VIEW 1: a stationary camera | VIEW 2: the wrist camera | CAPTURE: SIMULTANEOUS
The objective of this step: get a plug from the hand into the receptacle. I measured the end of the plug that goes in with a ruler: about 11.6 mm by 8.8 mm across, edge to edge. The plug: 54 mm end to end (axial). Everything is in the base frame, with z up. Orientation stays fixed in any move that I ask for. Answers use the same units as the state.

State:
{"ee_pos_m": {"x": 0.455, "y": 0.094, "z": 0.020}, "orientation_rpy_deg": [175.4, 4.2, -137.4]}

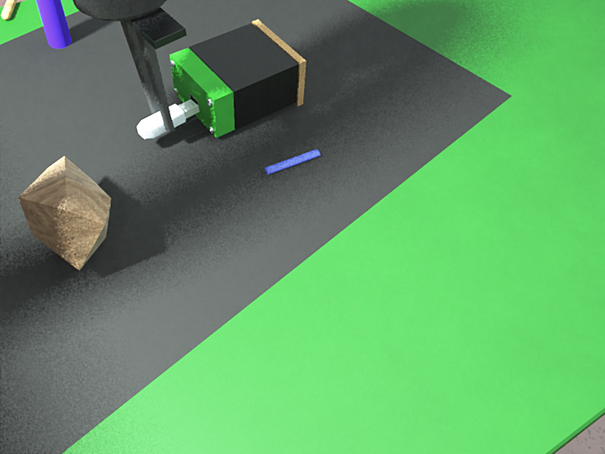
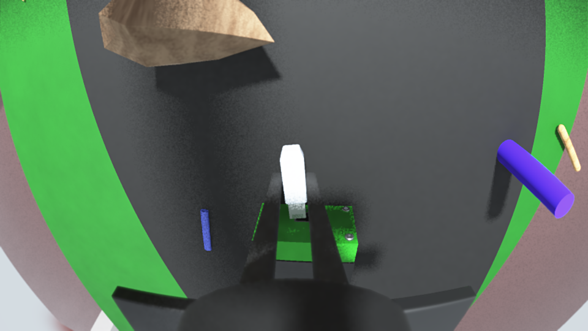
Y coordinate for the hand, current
0.094 m
